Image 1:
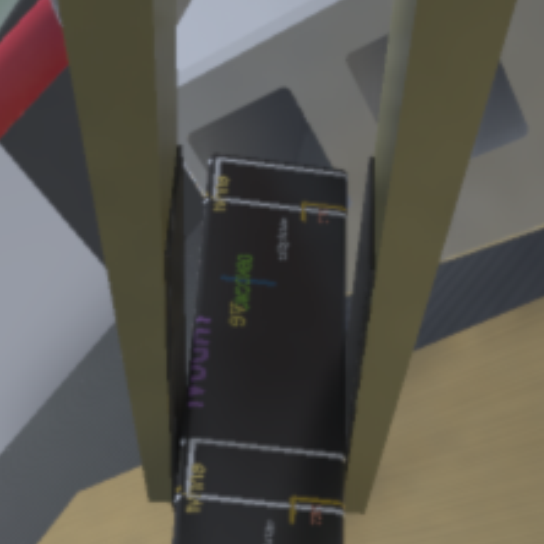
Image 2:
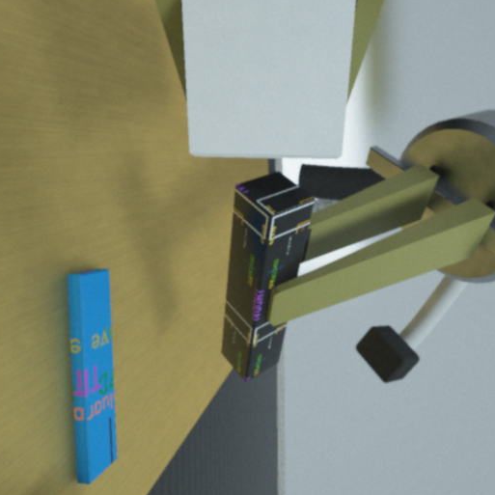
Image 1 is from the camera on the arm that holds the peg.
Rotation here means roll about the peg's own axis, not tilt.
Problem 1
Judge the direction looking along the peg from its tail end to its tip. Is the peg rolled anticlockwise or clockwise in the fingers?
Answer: Clockwise

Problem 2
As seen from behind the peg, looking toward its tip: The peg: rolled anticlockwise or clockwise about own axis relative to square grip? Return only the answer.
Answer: Clockwise

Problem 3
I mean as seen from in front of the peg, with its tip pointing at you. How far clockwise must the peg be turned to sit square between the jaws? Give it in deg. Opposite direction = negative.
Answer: 4

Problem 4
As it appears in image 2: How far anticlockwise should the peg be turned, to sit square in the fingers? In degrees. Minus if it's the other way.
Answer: -4
